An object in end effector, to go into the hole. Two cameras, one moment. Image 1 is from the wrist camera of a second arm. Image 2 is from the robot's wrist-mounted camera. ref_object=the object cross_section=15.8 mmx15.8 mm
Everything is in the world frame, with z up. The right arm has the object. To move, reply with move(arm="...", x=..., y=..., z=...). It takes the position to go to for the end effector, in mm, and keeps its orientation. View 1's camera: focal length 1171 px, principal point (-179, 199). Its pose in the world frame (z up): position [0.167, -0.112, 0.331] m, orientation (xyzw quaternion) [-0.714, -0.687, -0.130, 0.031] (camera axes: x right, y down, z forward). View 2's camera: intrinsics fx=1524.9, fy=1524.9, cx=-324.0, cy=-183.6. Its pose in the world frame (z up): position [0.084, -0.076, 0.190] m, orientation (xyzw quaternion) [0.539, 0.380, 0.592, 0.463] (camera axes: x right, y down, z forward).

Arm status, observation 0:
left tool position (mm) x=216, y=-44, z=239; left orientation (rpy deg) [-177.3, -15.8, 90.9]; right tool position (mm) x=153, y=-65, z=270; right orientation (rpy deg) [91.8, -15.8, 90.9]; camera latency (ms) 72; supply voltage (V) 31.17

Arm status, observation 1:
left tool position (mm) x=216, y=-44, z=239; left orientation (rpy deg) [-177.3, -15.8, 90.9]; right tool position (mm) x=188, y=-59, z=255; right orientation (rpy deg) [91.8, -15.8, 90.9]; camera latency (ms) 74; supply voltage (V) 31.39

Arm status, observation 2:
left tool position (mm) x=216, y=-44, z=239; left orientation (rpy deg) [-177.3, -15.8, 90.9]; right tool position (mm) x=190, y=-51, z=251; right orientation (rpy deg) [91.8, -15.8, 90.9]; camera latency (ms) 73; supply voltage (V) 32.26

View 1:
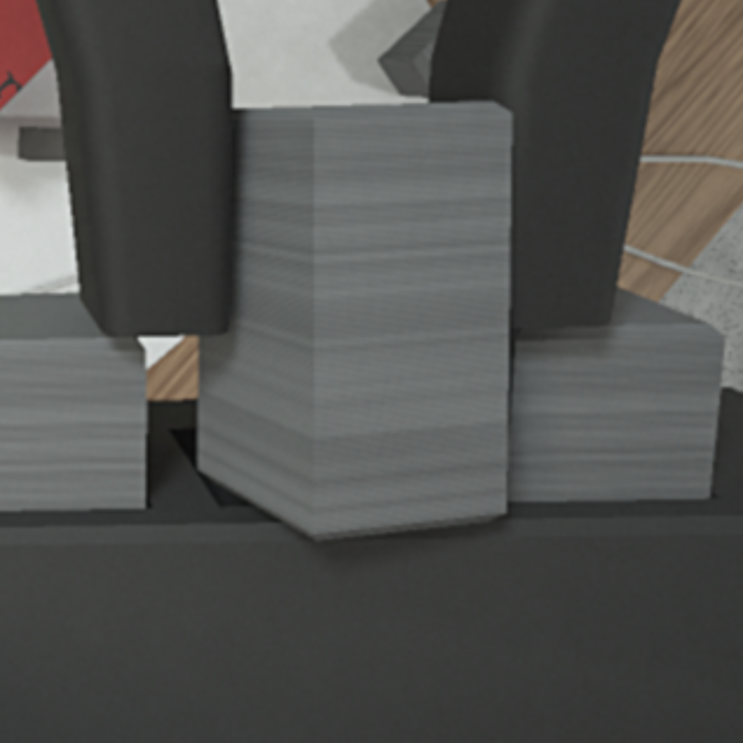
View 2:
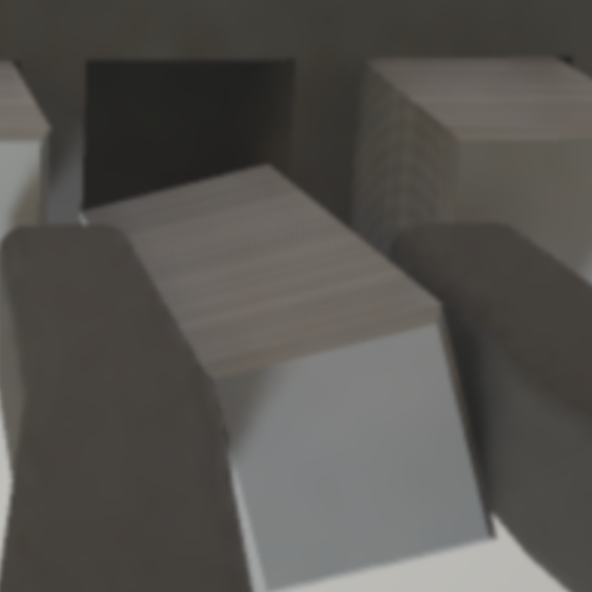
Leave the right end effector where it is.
move(arm="right", x=190, y=-51, z=251)

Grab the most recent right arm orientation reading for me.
[91.8, -15.8, 90.9]
